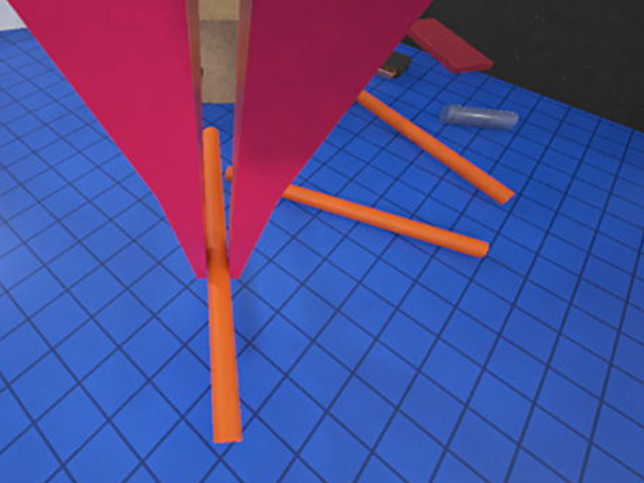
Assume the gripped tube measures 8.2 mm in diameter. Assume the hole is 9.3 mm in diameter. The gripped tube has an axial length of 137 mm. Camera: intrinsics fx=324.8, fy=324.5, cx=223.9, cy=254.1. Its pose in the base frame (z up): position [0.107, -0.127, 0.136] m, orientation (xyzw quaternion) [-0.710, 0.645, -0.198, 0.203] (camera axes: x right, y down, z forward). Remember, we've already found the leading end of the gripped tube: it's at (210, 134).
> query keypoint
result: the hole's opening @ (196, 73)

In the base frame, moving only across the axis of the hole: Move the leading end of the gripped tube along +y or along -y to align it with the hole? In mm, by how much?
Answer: 10 mm +y
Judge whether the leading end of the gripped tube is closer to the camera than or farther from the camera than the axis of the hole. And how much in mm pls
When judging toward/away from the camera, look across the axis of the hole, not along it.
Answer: 9 mm closer
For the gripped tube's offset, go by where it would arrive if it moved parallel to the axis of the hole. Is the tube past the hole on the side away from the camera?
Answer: No
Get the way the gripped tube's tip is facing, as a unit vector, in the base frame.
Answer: [0.99, 0.15, 0.00]
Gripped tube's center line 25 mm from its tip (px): (212, 167)
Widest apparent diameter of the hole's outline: 15 px
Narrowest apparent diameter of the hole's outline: 14 px
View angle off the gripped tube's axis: 36.5 degrees
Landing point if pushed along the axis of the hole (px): (212, 61)
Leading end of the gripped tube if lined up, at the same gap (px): (191, 146)
